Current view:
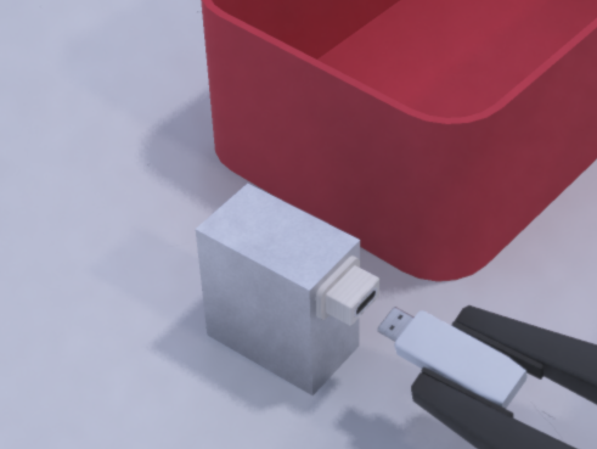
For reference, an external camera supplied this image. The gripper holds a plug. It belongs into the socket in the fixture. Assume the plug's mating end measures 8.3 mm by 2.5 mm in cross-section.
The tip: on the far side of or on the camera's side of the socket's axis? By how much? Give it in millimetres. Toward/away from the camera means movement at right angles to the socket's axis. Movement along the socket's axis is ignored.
Camera's side, 1 mm

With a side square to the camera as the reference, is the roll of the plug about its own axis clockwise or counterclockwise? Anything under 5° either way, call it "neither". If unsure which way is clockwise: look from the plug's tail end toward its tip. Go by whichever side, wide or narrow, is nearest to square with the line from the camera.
Clockwise

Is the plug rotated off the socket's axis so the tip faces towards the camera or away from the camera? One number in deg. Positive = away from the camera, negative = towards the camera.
1.7

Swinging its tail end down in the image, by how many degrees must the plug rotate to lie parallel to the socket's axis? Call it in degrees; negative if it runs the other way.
-1.2

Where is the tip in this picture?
(386, 319)

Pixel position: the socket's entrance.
(365, 302)

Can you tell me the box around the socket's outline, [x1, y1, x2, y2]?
[356, 290, 375, 314]

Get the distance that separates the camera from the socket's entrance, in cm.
34.5 cm

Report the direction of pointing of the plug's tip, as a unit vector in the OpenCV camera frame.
[-0.80, -0.40, 0.44]

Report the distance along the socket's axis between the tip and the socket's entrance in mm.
8 mm

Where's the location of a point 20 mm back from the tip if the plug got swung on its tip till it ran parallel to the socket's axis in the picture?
(452, 354)

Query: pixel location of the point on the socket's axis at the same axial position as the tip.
(389, 314)

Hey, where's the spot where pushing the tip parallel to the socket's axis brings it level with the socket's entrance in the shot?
(362, 306)
